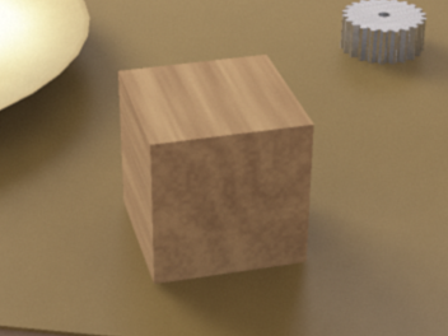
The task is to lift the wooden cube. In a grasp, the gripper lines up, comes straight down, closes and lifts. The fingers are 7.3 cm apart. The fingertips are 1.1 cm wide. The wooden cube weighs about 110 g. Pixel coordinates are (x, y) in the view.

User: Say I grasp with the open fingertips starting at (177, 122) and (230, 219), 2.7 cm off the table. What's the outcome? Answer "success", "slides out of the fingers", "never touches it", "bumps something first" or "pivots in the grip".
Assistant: success
